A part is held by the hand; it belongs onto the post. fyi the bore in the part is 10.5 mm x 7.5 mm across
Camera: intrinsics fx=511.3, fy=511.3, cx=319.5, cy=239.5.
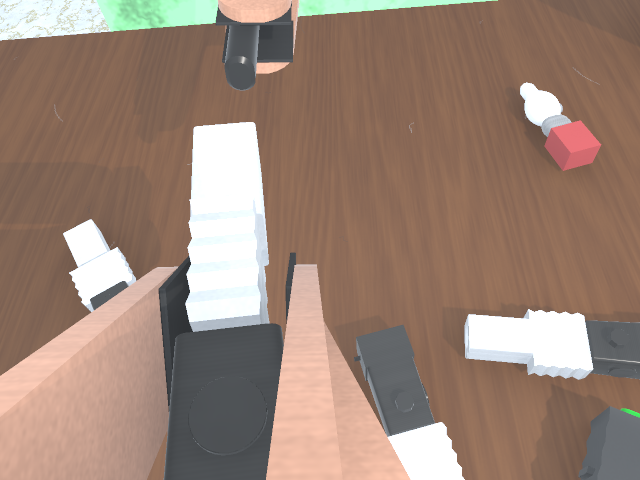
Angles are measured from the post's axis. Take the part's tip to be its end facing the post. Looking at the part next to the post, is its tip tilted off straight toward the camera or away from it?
Its tip is tilted off away from the camera.
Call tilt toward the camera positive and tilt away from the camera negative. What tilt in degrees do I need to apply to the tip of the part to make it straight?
+5°
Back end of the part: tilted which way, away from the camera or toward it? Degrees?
Toward the camera, 5°
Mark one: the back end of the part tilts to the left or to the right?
right
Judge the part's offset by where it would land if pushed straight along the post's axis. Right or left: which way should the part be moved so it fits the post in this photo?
right
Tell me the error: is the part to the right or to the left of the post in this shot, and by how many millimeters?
To the left, 1 millimeter
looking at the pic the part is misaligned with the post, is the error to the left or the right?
to the left
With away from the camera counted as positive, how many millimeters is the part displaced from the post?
-4 mm
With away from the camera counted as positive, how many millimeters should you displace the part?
4 mm
